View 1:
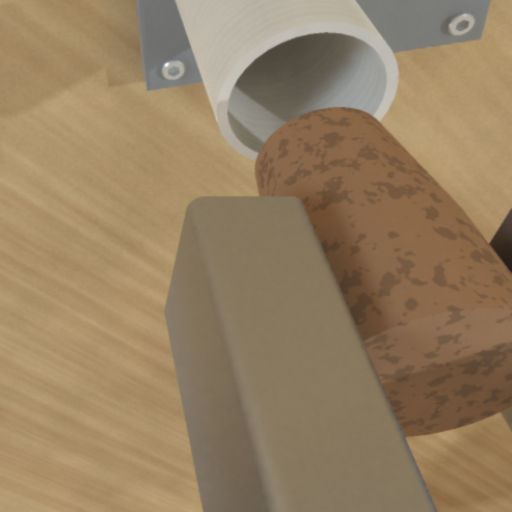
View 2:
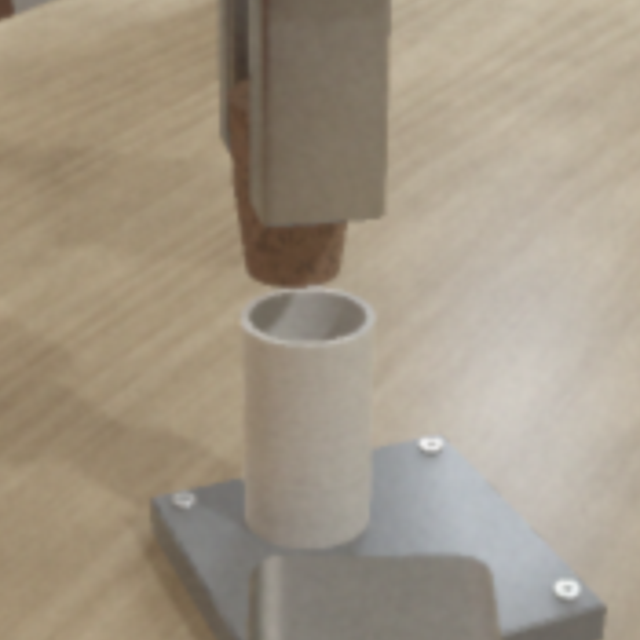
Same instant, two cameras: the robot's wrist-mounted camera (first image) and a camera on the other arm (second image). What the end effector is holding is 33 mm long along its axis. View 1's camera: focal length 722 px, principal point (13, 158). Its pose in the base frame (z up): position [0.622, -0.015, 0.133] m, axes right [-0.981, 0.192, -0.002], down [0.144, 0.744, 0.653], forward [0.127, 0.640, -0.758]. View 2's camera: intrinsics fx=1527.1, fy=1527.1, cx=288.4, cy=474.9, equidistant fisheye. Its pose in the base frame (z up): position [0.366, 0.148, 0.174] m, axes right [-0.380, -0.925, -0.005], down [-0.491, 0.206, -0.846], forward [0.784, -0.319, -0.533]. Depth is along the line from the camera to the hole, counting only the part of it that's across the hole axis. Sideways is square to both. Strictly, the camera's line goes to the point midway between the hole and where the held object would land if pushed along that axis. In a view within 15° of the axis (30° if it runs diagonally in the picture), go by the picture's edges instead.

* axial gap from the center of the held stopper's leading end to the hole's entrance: 10 mm
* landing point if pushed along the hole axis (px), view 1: (298, 114)
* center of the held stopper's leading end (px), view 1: (319, 158)
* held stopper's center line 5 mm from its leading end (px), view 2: (293, 242)
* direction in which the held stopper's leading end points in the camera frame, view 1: [-0.02, -0.65, 0.76]
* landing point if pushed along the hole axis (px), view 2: (293, 316)
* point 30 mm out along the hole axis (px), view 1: (390, 265)
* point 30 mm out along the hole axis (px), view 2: (307, 159)
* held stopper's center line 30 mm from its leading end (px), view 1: (422, 355)
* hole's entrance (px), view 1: (305, 99)
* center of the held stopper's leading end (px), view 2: (293, 267)
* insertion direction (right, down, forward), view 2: [0.01, 0.85, 0.53]

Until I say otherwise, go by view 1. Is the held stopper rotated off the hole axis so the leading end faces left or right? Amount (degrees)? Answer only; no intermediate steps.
left, 1 deg

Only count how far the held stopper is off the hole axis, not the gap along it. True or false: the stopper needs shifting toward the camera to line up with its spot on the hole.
True

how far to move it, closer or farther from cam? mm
closer, 2 mm
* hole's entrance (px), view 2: (307, 315)
